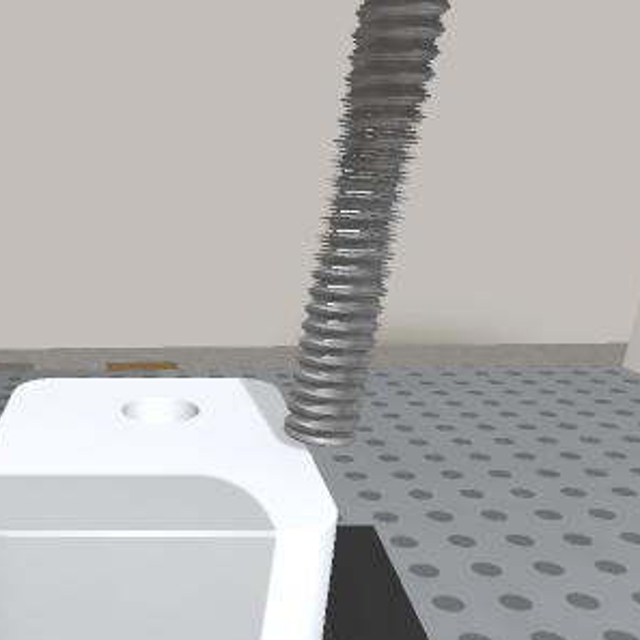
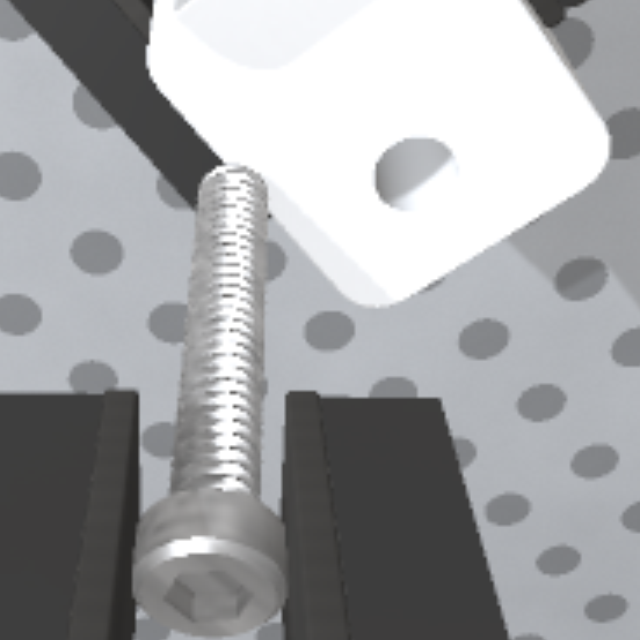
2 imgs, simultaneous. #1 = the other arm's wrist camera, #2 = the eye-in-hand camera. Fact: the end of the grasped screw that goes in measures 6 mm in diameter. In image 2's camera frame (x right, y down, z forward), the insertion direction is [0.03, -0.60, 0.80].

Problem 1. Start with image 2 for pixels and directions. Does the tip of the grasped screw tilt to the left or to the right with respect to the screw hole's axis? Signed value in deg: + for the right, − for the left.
3
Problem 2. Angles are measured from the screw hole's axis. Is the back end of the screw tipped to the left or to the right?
left
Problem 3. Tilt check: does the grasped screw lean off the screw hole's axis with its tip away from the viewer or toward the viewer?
toward
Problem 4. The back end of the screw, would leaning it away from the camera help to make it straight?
No
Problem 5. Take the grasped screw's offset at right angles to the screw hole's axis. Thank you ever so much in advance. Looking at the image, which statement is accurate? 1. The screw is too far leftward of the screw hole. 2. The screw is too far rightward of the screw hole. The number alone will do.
1
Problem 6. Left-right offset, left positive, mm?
15.2 mm
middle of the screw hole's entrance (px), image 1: (160,409)
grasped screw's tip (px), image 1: (318,436)
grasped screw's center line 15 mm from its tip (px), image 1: (357,240)
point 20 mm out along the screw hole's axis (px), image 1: (162,169)
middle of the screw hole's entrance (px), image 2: (415,175)
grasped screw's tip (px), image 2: (233,192)
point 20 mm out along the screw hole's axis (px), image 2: (450,305)
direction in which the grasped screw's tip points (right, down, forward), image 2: [0.07, -0.67, 0.74]
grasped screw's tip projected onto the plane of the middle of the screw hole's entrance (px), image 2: (233,187)
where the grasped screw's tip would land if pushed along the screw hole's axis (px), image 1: (317,445)
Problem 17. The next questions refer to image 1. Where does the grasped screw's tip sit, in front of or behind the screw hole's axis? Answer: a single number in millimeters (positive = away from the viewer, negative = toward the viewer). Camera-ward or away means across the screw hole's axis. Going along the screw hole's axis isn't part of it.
-7.1
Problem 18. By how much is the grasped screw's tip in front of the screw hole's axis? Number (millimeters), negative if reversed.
7.1
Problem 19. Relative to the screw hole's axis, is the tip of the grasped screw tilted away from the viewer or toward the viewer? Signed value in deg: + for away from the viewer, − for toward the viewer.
-4
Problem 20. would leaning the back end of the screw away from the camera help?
no
